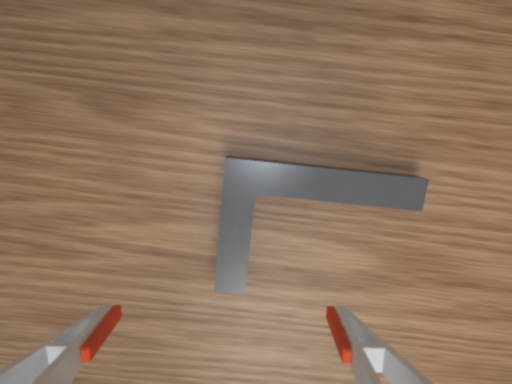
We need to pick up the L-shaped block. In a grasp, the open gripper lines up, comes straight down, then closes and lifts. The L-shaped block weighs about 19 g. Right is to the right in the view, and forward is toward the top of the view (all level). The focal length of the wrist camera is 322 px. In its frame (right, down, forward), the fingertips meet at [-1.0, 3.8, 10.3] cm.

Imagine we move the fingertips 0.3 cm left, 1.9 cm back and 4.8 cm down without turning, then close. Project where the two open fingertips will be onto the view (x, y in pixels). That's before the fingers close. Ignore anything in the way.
[160, 289] and [296, 290]

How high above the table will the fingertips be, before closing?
0.6 cm

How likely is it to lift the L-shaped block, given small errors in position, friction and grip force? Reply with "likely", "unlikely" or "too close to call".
too close to call
